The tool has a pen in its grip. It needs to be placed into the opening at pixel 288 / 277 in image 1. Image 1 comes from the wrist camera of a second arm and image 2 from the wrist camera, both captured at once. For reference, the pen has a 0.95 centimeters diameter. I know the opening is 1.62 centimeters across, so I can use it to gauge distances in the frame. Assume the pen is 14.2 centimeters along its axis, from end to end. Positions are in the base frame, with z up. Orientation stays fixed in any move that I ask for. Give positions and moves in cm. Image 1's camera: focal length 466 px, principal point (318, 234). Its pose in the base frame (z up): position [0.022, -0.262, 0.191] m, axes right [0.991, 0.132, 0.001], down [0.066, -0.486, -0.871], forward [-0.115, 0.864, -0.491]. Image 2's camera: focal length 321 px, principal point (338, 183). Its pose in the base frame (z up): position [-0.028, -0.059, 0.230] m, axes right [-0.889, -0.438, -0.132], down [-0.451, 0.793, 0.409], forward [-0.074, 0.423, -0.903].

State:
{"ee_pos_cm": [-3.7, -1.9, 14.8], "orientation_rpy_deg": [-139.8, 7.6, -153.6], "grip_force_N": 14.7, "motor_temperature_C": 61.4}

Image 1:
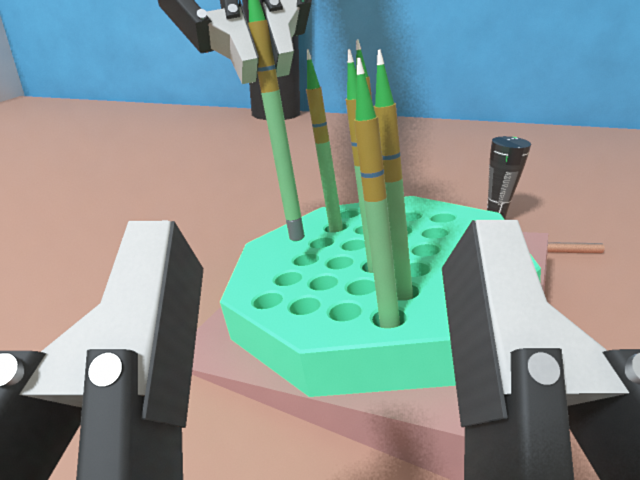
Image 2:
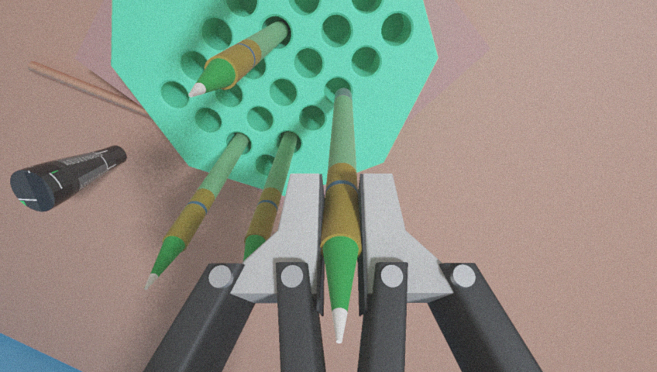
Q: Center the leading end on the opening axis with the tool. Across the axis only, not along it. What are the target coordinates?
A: [-4.2, -3.8, 14.8]
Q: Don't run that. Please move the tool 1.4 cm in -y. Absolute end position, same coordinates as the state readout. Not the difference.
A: [-3.7, -3.3, 14.8]
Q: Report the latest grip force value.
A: 14.7 N
